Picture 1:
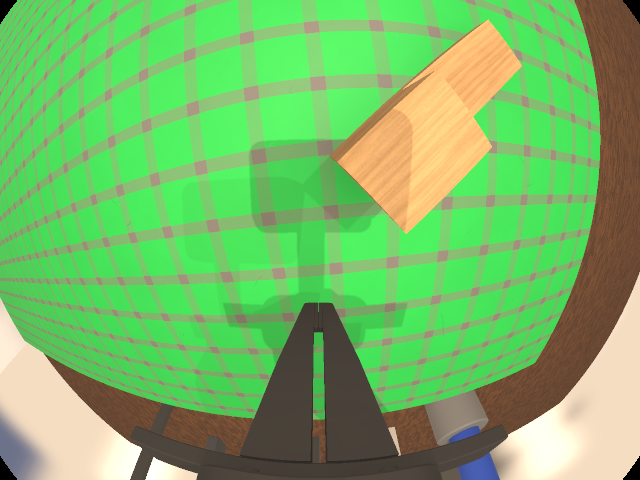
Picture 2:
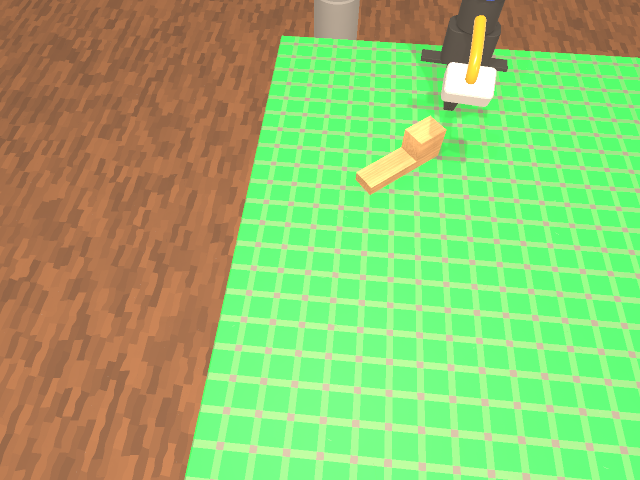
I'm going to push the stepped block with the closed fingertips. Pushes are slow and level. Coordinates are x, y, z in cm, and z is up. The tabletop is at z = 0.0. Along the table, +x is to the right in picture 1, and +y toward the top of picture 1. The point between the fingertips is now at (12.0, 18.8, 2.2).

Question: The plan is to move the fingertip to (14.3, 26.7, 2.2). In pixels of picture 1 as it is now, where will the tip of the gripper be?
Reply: (369, 152)

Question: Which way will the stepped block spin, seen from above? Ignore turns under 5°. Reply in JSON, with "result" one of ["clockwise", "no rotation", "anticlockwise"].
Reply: {"result": "clockwise"}

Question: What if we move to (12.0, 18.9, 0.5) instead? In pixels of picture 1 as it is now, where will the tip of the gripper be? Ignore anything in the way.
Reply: (318, 287)

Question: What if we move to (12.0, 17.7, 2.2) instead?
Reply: (318, 320)

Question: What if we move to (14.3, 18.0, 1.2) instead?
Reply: (355, 304)

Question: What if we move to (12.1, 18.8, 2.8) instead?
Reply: (320, 311)

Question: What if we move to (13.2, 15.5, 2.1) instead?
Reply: (337, 345)
